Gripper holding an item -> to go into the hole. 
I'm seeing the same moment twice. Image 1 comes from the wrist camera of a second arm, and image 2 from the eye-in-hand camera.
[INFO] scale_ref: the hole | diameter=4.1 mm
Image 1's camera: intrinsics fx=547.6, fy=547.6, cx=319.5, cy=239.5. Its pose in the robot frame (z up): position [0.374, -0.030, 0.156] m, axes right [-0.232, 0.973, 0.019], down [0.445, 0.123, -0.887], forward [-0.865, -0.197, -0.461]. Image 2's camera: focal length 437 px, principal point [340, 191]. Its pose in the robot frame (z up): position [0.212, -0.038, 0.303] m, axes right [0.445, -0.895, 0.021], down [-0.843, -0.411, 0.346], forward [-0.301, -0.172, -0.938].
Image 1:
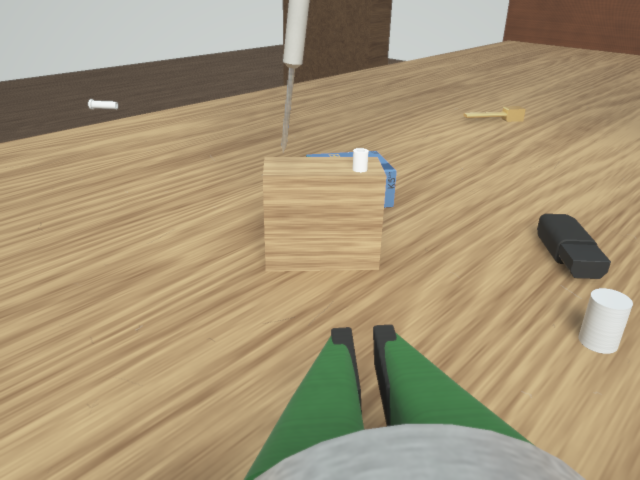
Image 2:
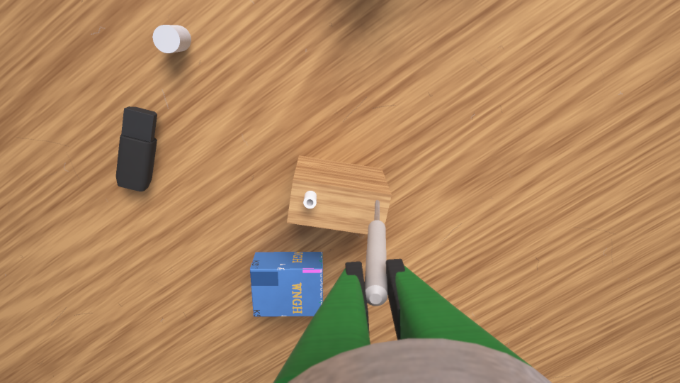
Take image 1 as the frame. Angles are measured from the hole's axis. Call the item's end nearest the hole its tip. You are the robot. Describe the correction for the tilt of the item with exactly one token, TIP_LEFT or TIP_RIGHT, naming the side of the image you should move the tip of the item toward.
TIP_RIGHT
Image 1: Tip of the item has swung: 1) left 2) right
1
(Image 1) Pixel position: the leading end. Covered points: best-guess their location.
[283, 153]
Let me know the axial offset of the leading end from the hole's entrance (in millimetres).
1.6
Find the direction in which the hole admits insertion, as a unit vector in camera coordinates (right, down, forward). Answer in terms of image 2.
[-0.02, -0.35, 0.94]
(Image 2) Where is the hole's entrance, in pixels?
[309, 202]
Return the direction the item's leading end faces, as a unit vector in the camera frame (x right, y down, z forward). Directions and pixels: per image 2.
[0.09, -0.31, 0.95]
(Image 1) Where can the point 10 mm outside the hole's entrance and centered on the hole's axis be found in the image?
[362, 130]
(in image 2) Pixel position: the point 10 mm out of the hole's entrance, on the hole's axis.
[309, 209]
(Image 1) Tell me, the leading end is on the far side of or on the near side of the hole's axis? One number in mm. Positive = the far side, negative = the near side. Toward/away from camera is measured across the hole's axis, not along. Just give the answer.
-10.8
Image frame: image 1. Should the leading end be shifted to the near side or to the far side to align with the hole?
Far side
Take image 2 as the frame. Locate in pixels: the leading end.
[377, 200]
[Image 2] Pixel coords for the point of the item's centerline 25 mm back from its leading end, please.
[377, 216]
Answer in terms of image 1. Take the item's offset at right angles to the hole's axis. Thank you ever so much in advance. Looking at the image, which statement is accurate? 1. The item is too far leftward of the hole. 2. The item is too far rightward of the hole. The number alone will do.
1
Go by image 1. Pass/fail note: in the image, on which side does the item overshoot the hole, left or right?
Left
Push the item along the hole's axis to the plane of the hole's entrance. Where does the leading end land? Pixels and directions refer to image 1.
[283, 156]
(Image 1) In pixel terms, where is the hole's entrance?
[360, 150]
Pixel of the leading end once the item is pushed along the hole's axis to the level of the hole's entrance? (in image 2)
[377, 199]
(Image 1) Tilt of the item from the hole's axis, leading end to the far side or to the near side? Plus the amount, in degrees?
1 degree to the far side
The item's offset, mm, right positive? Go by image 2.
37.9 mm
